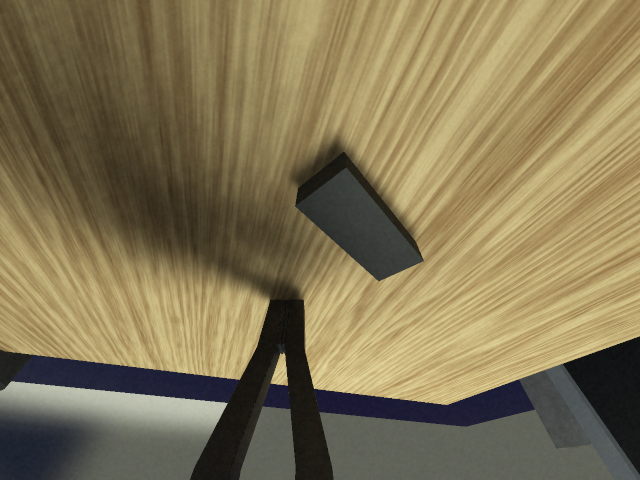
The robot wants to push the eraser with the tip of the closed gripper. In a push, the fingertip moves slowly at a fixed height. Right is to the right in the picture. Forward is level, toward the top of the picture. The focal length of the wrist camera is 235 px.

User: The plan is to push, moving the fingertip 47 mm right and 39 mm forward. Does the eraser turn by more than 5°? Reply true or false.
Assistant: true

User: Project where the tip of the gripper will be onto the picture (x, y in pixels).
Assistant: (387, 257)

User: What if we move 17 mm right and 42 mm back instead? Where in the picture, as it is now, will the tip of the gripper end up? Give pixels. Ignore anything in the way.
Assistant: (318, 339)

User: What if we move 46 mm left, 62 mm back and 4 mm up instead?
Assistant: (231, 356)

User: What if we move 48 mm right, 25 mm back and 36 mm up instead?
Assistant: (377, 396)

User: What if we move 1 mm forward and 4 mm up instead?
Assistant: (286, 311)
